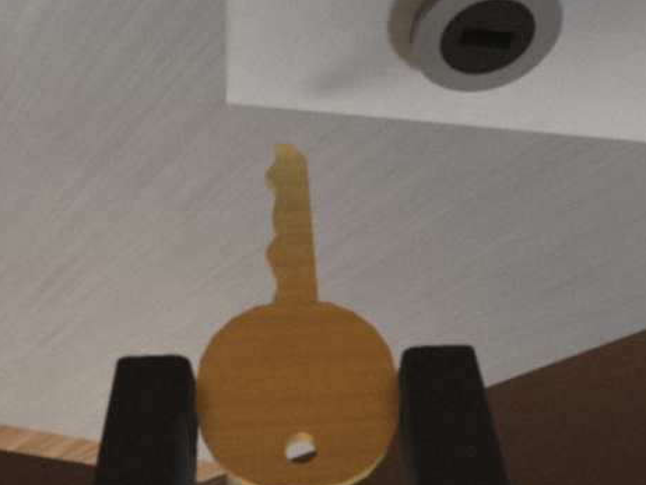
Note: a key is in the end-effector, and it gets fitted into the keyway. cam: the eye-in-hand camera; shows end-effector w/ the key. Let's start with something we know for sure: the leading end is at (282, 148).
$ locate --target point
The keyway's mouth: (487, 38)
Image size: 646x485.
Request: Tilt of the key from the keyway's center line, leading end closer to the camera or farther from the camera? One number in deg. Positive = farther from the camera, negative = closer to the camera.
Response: 0
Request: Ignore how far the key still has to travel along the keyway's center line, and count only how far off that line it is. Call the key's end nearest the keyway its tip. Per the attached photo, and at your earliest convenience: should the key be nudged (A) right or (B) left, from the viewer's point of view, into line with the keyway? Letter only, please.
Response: A
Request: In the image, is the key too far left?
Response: Yes
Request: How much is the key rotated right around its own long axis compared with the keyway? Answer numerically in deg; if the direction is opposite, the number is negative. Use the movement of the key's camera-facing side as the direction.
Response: -10
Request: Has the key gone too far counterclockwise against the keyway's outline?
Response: Yes
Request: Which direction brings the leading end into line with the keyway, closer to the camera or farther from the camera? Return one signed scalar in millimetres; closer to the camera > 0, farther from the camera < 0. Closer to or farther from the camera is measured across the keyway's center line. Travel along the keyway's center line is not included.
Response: 7.7
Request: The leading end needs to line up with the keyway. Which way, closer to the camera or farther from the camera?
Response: closer
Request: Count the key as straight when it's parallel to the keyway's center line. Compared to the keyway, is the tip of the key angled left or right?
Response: Left.
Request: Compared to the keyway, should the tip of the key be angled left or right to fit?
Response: Right.
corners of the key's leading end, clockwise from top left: (274, 143), (288, 142), (289, 153), (275, 154)
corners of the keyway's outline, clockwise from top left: (464, 26), (517, 32), (508, 49), (457, 44)
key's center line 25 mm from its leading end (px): (291, 292)
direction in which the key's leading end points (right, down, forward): [-0.06, -0.91, 0.40]
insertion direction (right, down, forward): [-0.04, -0.92, 0.39]
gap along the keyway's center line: 7.4 mm
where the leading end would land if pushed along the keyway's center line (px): (280, 110)
